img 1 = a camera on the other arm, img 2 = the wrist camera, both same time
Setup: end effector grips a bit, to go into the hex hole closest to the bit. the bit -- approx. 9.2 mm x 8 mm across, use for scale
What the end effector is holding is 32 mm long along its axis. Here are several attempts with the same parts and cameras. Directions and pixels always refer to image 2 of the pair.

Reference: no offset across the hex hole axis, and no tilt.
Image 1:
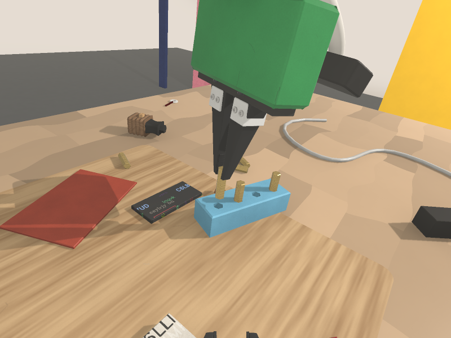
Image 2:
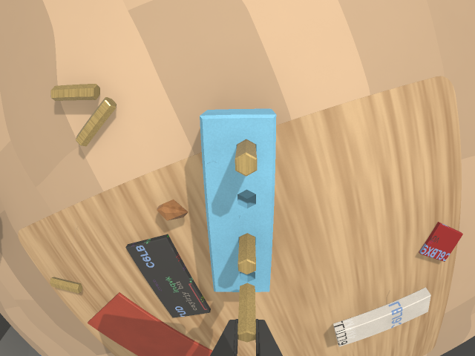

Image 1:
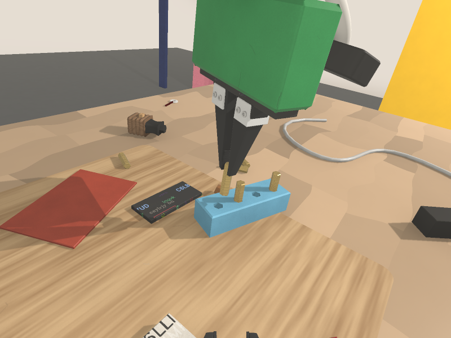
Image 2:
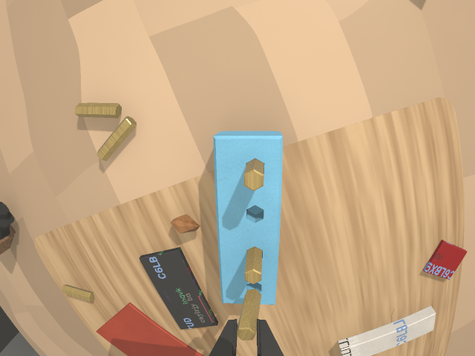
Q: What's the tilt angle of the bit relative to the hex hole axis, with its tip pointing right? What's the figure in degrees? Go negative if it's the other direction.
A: 4
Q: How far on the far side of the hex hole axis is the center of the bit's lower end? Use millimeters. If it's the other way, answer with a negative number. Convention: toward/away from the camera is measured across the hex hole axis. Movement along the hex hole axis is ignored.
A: -5.2
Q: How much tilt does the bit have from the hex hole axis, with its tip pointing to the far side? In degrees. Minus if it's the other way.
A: 5
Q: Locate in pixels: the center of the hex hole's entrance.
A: [254, 287]
